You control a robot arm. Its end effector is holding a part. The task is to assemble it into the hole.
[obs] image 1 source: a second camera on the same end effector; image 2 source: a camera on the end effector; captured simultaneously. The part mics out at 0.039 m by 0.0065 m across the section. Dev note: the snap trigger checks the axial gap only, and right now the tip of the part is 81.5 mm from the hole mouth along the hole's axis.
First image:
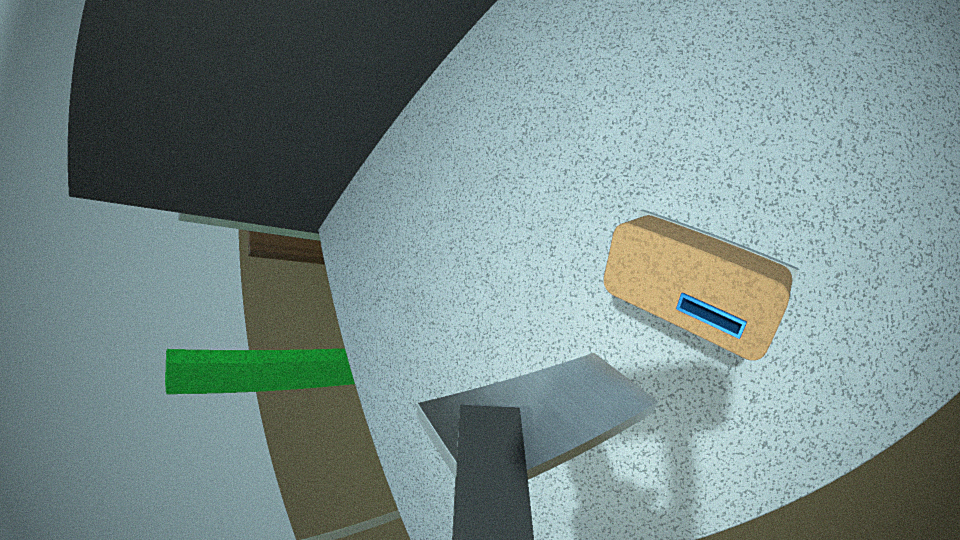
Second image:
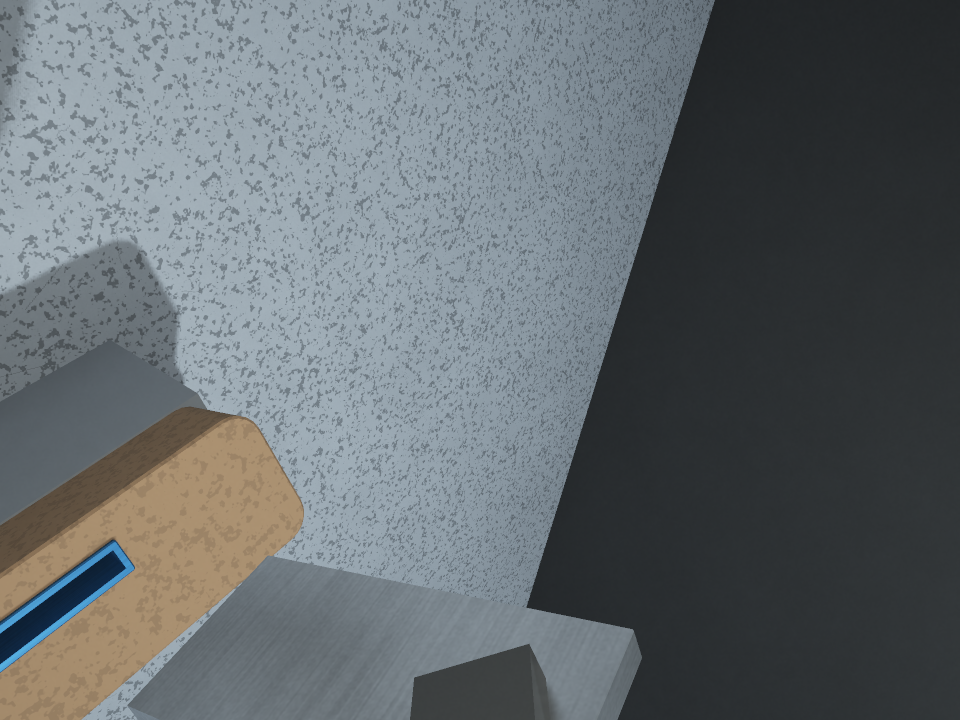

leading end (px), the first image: (622, 381)
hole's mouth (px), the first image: (710, 315)
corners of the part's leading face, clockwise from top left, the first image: (594, 352), (658, 401), (652, 413), (590, 363)
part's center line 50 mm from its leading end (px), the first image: (534, 418)
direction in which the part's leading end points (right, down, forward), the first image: [0.85, -0.07, 0.52]
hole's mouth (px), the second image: (55, 607)
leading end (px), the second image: (210, 634)
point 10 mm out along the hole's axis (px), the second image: (65, 617)
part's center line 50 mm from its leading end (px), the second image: (398, 692)
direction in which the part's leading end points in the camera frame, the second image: [-0.83, 0.01, 0.56]
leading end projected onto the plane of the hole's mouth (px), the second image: (87, 549)
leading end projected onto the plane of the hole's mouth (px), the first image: (684, 318)
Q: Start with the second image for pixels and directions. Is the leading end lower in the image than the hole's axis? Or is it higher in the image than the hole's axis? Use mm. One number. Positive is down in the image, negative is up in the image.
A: -14.6
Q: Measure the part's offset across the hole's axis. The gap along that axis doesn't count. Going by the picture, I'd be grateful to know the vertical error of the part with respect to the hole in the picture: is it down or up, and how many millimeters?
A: Up, 14.6 mm
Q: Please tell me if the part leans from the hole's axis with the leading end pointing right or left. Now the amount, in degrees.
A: left, 12.9°
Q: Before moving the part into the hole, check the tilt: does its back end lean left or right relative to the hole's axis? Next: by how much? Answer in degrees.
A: right, 12.9°
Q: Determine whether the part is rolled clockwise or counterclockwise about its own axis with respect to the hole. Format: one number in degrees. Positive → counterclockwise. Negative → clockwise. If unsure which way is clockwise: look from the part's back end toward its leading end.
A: 0.0
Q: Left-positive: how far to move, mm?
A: 8.7 mm
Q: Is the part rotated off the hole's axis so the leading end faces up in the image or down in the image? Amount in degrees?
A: down, 1.9°
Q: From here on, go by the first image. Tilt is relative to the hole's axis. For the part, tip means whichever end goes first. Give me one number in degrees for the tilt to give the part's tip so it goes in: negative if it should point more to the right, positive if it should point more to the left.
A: +11.4°
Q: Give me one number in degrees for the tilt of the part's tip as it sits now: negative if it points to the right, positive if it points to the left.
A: -11.4°
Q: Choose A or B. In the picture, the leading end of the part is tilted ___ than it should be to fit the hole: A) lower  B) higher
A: A
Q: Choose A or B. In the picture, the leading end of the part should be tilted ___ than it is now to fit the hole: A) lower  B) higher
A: B
